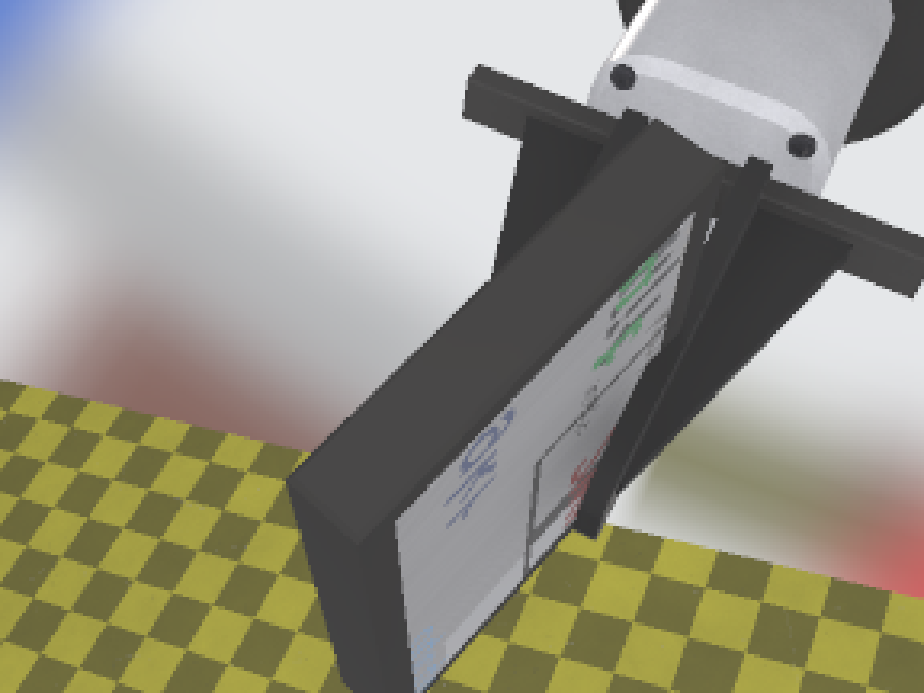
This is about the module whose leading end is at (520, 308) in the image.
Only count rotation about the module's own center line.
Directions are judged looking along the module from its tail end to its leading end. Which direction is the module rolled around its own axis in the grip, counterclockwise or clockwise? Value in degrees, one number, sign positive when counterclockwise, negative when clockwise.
16
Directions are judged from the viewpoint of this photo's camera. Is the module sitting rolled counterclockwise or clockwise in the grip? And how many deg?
Clockwise, 16 degrees
